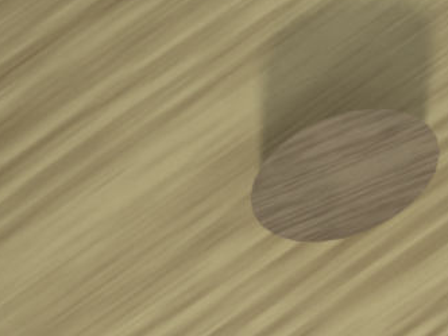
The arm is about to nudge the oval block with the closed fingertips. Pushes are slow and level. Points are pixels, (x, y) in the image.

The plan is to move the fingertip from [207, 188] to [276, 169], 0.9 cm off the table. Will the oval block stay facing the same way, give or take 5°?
Yes
